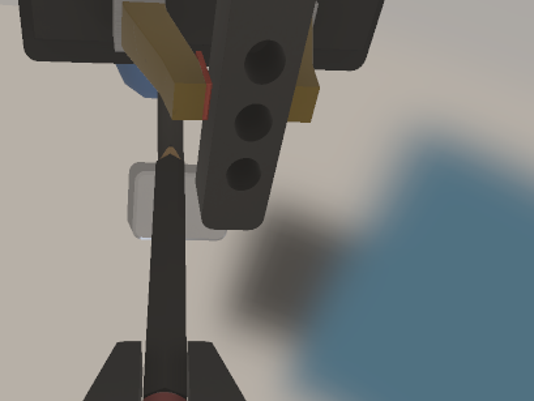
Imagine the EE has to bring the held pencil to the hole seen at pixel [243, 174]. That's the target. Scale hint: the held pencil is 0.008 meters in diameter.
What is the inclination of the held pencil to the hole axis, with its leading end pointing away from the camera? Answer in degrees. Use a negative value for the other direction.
2
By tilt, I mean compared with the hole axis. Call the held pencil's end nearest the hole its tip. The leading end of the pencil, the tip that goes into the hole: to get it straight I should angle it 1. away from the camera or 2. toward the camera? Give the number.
2
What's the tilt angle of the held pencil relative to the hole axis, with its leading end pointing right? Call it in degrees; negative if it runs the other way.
4
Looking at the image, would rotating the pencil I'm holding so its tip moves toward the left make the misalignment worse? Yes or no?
No
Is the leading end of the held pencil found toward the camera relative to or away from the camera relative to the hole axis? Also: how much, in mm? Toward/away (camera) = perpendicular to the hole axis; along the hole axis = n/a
Toward, 22.9 mm
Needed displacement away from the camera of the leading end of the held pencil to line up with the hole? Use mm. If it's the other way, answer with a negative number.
22.9
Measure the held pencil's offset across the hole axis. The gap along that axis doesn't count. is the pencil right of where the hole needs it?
no
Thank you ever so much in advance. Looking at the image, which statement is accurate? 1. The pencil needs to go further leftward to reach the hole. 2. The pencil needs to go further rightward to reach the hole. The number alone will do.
2
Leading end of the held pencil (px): (170, 145)
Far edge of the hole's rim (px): (245, 190)
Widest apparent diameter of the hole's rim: 37 px
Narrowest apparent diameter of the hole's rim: 31 px
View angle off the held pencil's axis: 27°
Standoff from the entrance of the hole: 15.0 mm
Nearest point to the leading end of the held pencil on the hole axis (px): (251, 203)
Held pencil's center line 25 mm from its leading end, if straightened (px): (177, 201)
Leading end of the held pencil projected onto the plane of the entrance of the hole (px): (167, 117)
